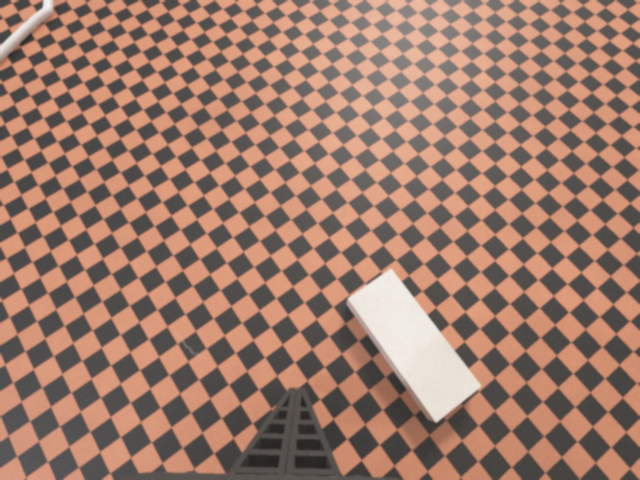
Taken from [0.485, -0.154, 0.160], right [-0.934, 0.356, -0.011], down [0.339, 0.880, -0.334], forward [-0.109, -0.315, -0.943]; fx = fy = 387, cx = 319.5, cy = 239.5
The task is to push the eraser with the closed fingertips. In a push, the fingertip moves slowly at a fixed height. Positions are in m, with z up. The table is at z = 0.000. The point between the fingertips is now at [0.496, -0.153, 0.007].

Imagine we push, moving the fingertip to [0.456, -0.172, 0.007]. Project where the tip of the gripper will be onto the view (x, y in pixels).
[377, 305]

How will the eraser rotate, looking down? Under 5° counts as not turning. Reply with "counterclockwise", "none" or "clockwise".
clockwise
